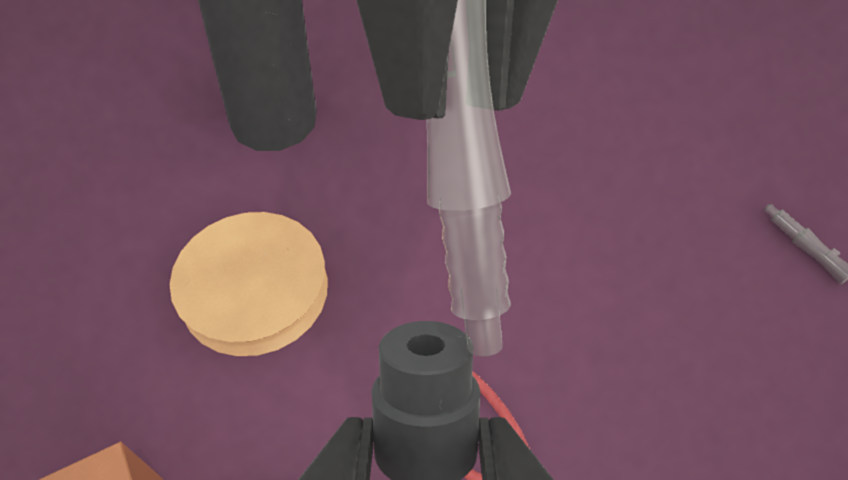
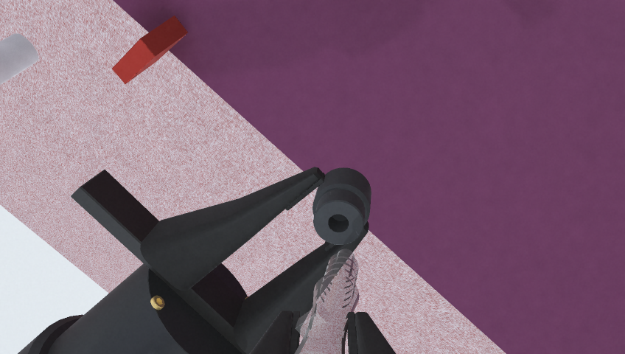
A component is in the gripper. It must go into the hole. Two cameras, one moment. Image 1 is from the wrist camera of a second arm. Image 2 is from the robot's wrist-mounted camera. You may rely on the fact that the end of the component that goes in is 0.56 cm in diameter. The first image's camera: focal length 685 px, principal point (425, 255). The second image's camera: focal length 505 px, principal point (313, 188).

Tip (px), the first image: (485, 347)
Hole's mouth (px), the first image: (425, 344)
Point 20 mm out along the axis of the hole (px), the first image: (425, 236)
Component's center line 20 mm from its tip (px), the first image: (472, 230)
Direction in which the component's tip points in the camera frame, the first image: [0.13, 0.92, 0.37]
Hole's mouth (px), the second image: (338, 223)
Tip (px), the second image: (345, 256)
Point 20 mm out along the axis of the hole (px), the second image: (331, 257)
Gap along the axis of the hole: 2.6 mm
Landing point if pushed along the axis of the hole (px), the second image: (346, 252)
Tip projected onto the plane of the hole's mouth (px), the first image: (484, 361)
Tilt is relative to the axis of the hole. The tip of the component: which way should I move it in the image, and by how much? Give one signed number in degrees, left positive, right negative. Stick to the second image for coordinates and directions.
3°
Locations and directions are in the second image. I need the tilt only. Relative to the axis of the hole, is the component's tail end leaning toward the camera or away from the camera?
Toward
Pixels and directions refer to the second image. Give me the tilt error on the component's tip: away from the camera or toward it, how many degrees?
Away from the camera, 8°
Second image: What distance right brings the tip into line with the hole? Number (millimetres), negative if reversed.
-4.0
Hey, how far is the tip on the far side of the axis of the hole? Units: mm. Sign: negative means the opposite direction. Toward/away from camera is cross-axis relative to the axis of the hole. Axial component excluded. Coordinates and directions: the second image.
9.9
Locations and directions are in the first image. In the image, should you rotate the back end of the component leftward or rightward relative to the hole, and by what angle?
Rightward, 8°
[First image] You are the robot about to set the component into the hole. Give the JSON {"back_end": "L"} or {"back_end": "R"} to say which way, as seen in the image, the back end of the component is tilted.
{"back_end": "L"}
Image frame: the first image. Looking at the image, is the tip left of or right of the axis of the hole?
Right
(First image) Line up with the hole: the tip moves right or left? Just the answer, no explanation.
Left
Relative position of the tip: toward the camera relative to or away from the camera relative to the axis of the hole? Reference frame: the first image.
Toward
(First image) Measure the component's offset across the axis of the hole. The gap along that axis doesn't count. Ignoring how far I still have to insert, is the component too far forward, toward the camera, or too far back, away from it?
It's too far forward.
